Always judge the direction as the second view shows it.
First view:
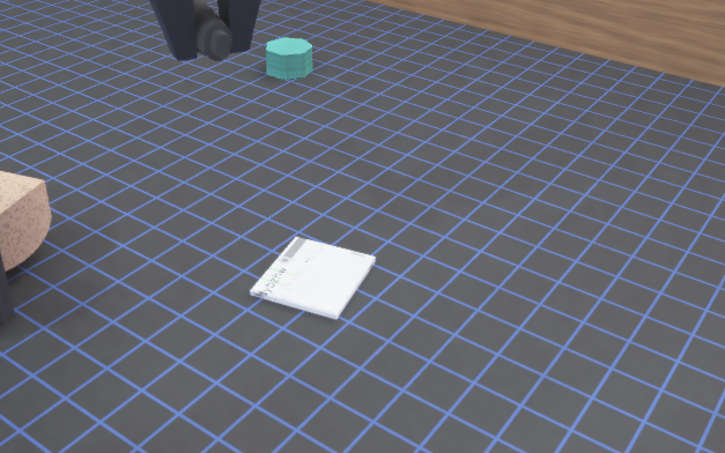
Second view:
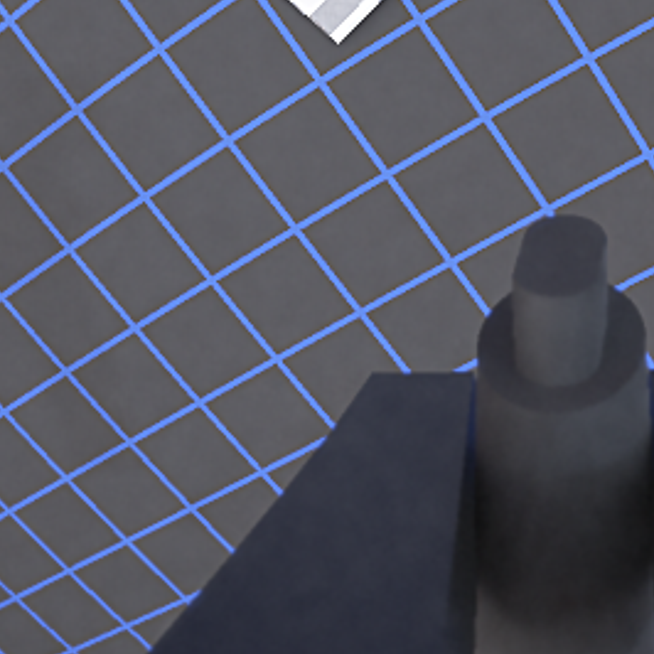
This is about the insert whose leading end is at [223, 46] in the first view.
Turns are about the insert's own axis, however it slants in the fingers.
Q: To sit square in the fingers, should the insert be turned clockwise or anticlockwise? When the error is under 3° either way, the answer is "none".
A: anticlockwise
